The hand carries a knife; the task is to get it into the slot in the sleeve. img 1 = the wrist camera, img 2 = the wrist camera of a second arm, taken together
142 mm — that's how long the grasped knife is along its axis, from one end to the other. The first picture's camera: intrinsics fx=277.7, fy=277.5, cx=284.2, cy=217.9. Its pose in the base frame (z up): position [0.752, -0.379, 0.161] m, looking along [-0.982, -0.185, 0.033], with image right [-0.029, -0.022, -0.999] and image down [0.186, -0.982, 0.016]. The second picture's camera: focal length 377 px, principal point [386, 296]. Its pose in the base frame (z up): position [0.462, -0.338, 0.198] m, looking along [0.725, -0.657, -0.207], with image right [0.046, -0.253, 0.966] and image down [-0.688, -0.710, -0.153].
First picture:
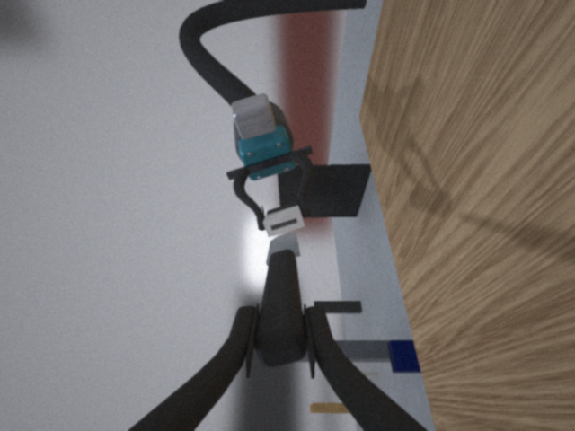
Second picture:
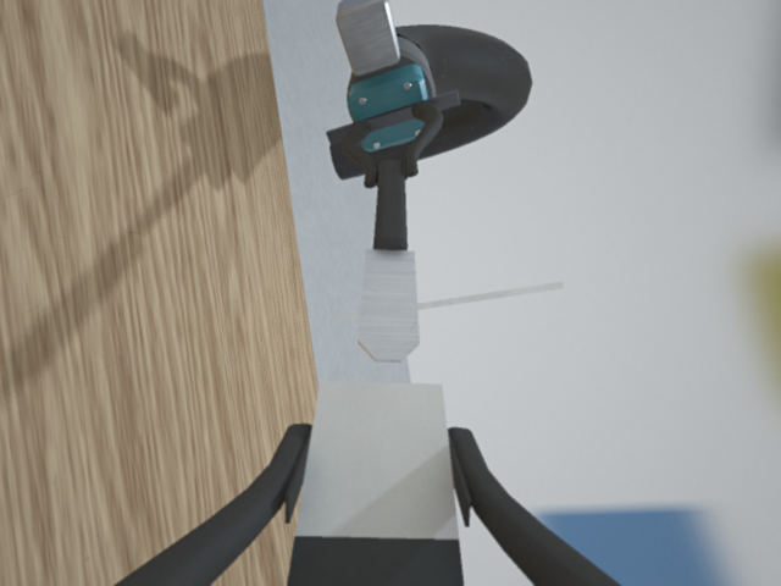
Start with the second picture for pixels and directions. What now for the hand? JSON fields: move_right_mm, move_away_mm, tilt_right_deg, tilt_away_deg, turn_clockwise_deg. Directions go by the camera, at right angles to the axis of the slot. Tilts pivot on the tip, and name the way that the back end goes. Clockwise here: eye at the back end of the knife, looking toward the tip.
{"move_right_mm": -1.9, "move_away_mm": -5.2, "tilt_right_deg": 0, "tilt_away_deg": 0, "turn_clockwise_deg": 0}

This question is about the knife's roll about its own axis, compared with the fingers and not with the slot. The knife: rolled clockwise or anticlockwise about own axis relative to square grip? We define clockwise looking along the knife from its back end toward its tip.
anticlockwise

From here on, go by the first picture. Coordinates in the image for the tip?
[283, 235]

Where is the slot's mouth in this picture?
[284, 224]

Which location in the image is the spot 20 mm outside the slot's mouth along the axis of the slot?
[284, 229]

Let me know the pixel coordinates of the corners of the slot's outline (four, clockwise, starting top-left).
[270, 226], [296, 218], [297, 222], [271, 230]

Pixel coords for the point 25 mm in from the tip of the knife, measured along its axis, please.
[283, 243]

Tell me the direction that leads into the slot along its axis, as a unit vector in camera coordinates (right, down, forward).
[0.00, -0.18, 0.98]

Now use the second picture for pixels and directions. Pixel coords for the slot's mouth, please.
[380, 396]

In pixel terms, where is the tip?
[388, 361]

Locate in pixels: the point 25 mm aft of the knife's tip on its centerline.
[389, 306]

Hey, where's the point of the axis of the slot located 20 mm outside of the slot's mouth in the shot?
[382, 341]

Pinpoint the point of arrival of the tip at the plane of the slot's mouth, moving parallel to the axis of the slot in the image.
[387, 406]

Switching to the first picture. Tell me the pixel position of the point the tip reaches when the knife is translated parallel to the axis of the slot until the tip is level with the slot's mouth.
[283, 230]
